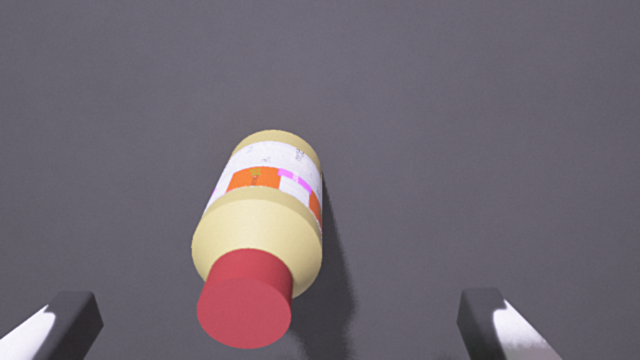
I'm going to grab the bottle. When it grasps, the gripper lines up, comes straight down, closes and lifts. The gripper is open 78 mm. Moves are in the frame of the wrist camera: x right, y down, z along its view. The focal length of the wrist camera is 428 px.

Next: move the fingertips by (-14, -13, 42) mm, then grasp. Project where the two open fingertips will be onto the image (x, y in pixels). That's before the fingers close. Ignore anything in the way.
(125, 227) and (372, 225)

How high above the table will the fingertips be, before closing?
79 mm

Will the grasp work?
No.

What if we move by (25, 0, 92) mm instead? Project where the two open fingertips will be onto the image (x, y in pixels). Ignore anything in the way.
(266, 244) and (446, 243)

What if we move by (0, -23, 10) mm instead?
(120, 200) and (445, 197)

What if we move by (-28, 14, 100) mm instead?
(152, 272) and (325, 270)

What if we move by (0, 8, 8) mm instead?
(116, 331) and (447, 329)

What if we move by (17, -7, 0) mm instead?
(177, 276) and (535, 273)

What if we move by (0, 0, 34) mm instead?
(159, 274) and (421, 271)

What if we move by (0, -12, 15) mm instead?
(129, 242) and (439, 239)
